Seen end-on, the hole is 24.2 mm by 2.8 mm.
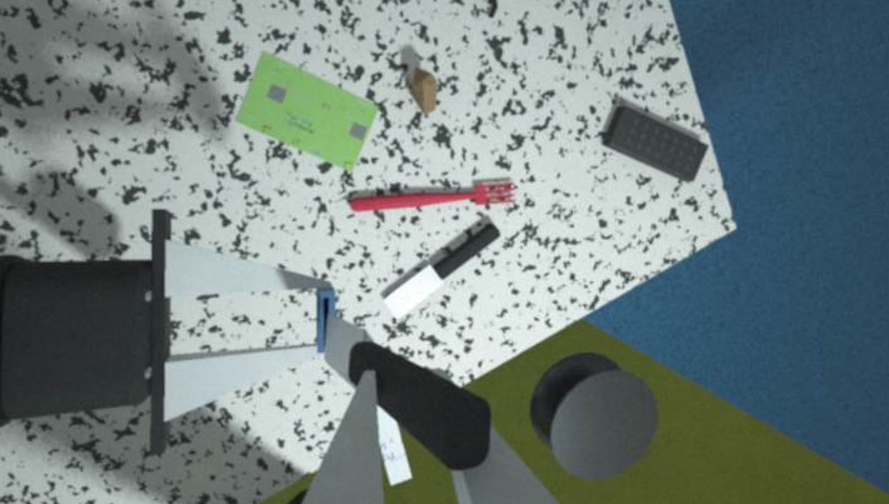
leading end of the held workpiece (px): (326, 336)
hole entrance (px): (326, 321)
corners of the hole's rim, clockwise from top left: (323, 297), (328, 297), (329, 345), (323, 346)
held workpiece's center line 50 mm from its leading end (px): (359, 359)
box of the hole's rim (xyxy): [323, 297, 329, 346]
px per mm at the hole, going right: 2.0
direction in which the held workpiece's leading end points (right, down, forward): [-0.40, 0.06, 0.91]
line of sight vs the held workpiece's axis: 18 degrees
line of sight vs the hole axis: 10 degrees
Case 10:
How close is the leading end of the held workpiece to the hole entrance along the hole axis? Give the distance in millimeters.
Hard to tell when looking along the axis: roughly 0 to 7 mm. A look from the side would help.
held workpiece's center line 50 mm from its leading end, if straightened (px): (330, 363)
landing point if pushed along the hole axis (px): (326, 334)
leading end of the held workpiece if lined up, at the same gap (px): (326, 323)
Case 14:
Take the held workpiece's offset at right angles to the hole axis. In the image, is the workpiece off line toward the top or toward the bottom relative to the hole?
Toward the bottom
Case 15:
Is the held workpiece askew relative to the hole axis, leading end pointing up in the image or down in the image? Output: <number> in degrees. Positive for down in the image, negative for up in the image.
1
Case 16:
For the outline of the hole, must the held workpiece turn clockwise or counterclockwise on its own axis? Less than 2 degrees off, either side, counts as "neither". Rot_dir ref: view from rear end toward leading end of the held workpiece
counterclockwise
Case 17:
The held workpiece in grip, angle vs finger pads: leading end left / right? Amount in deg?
left, 19 degrees
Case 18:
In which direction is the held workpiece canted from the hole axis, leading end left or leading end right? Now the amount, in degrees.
left, 13 degrees
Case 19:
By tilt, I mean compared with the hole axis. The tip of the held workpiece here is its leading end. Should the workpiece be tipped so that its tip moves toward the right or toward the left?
Its tip should move toward the right.
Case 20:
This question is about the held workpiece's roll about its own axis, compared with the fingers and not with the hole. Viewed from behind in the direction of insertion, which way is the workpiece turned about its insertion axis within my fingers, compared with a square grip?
Clockwise
